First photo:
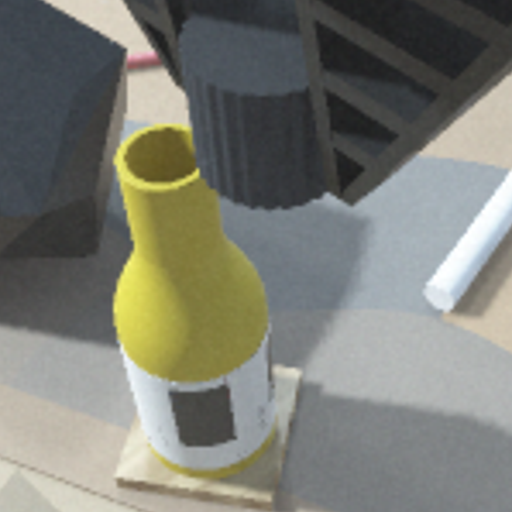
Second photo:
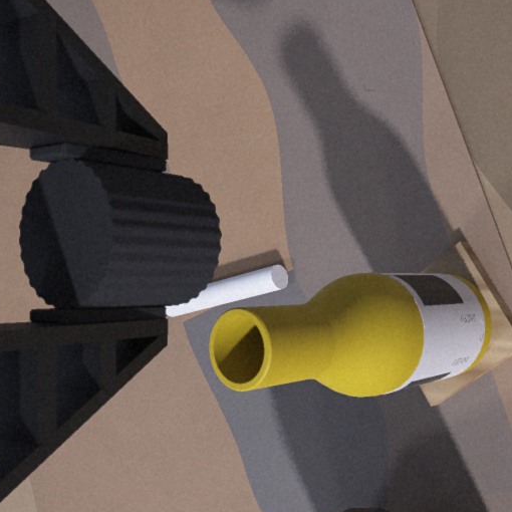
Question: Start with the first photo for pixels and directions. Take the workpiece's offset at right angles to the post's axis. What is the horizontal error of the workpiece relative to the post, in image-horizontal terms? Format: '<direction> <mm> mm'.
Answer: right 14.5 mm
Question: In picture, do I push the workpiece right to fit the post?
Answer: No
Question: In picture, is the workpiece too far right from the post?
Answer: Yes
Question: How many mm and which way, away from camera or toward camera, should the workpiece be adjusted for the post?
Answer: 10.6 mm away from the camera.
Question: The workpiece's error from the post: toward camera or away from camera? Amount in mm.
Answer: Toward camera, 10.6 mm.
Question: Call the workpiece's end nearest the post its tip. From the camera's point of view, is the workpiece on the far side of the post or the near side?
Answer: The near side
